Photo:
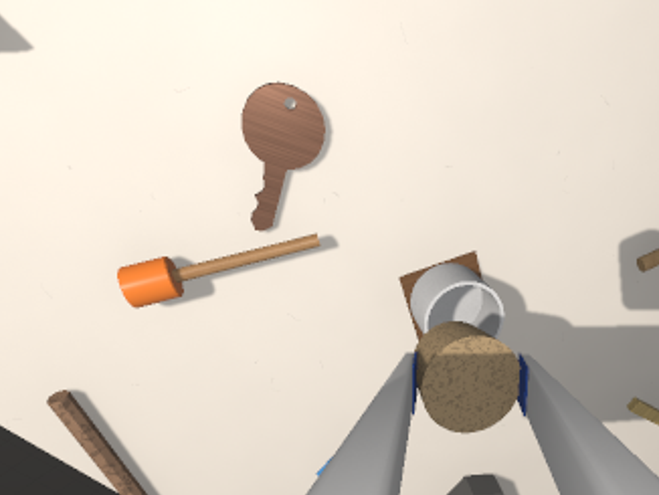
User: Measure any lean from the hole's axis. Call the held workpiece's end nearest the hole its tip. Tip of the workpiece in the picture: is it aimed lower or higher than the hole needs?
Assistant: lower
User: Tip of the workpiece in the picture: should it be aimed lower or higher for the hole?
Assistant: higher
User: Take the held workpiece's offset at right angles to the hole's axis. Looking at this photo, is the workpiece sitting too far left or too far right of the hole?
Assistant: It's sitting too far left.
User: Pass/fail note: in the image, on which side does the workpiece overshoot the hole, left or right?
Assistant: Left
